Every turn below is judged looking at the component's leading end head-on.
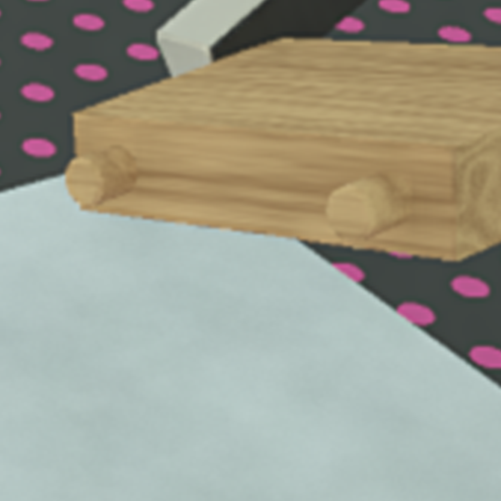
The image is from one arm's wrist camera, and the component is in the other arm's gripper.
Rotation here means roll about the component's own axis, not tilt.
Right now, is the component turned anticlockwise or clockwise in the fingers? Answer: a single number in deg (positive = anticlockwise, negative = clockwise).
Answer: +7.5
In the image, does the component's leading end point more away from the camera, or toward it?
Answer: toward
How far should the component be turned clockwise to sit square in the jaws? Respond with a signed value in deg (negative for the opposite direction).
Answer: +7.5
